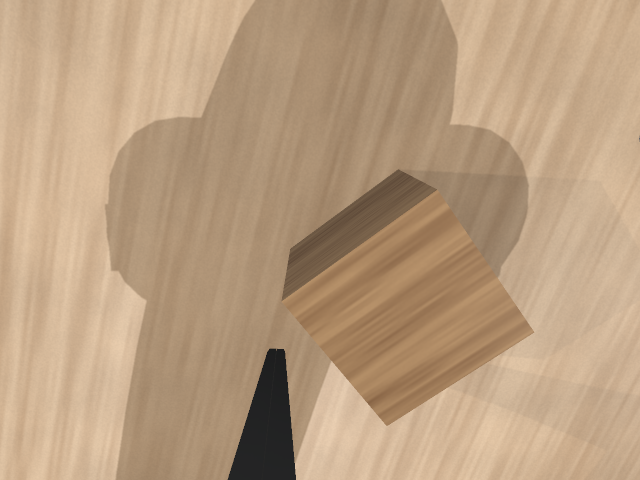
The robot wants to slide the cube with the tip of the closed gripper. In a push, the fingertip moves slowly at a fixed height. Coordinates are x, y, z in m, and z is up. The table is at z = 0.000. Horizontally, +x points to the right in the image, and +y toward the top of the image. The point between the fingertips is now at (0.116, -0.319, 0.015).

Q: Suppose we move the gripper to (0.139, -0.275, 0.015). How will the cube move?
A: It slides, and turns clockwise by about 35° (seen from above).

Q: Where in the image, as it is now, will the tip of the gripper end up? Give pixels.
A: (345, 226)

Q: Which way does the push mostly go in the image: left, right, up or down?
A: up

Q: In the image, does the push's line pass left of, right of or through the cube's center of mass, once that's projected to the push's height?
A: Left of it

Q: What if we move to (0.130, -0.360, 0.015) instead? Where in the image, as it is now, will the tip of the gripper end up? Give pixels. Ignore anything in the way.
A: (316, 452)
